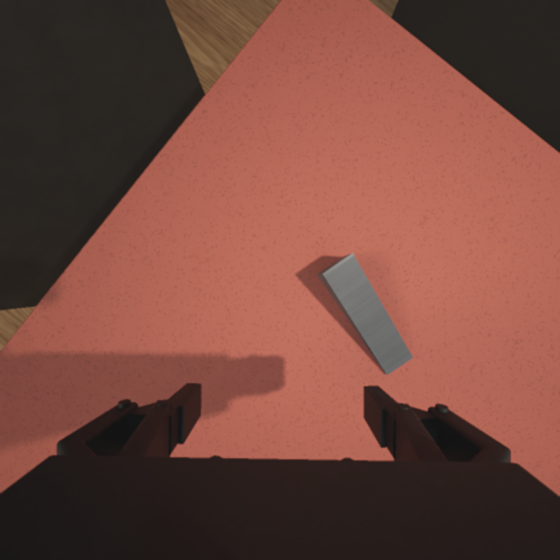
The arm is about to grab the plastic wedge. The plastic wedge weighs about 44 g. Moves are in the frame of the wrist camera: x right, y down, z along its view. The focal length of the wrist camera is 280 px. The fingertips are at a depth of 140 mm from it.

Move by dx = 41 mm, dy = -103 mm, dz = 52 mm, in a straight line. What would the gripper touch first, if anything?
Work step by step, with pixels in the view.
Path of the gripper's tip: (282, 400) to (341, 218)
Height above the table: 92 mm to 39 mm
Nothing is in the way.
Answer: Nothing

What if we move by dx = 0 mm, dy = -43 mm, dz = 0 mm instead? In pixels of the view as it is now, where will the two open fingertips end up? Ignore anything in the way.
(201, 314) and (363, 315)

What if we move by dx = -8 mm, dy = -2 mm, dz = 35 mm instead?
(204, 372) and (333, 373)

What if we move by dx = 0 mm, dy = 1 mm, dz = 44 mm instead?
(220, 372) and (343, 373)

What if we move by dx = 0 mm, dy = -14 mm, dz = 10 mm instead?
(206, 364) and (357, 366)
